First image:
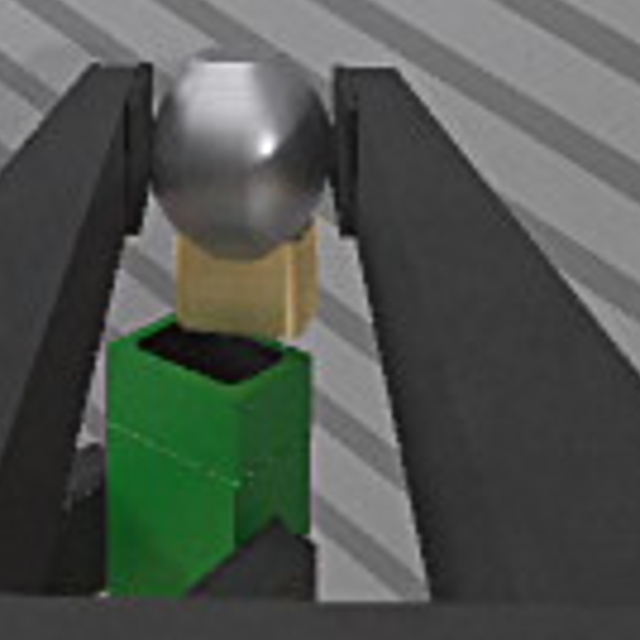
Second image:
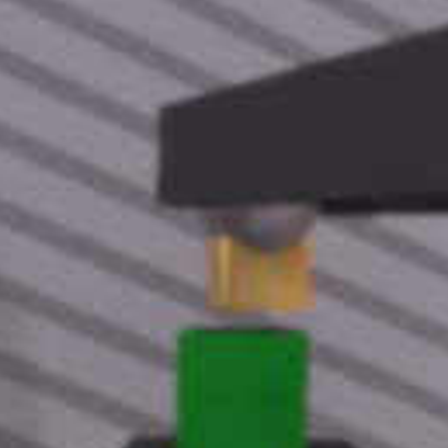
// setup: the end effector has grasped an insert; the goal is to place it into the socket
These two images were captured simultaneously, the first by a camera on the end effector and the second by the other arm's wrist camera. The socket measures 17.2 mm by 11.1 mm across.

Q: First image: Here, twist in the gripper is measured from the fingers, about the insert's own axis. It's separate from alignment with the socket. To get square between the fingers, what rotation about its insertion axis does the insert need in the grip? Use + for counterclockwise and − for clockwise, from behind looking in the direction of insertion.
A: 18°

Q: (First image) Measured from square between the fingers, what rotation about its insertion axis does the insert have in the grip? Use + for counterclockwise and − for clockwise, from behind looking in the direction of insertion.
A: -18°

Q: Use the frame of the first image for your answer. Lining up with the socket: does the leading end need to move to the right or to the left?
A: Left

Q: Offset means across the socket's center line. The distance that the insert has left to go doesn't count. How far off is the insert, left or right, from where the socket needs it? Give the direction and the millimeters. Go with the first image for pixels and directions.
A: 5 mm right

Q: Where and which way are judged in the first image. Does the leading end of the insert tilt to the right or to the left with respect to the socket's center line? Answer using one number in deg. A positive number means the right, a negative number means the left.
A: 3

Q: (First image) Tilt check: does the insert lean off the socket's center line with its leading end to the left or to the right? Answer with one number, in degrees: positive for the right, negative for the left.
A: 3

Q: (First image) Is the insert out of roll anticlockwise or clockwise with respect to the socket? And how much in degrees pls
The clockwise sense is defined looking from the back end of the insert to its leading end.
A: Anticlockwise, 21°

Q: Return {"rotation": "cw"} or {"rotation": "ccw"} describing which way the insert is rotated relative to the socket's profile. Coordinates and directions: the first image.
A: {"rotation": "ccw"}

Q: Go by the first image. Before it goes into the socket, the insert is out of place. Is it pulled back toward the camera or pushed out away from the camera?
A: Pushed out

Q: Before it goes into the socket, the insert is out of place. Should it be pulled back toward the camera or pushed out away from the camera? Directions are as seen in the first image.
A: Pulled back

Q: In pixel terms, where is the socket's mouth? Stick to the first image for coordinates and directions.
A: [208, 349]

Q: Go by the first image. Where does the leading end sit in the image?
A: [248, 318]

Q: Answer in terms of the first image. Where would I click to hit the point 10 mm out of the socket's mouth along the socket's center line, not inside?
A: [209, 272]

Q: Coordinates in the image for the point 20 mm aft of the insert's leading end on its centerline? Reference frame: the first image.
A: [241, 161]

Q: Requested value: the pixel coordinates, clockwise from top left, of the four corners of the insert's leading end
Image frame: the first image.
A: [203, 297], [318, 308], [297, 341], [176, 328]

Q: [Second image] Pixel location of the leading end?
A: [259, 309]

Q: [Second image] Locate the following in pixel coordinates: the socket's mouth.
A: [244, 329]

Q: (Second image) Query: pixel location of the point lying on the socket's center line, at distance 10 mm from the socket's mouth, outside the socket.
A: [245, 268]

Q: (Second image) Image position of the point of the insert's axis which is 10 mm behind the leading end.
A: [258, 249]

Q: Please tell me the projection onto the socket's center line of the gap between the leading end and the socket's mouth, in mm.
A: 3 mm

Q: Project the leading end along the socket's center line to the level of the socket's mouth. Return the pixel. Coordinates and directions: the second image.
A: [259, 328]

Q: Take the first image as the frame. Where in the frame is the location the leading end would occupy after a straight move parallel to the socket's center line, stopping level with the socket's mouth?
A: [247, 342]

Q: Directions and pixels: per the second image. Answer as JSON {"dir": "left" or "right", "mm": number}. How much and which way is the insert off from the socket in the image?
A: {"dir": "right", "mm": 2}

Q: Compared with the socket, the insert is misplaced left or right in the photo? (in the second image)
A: Right
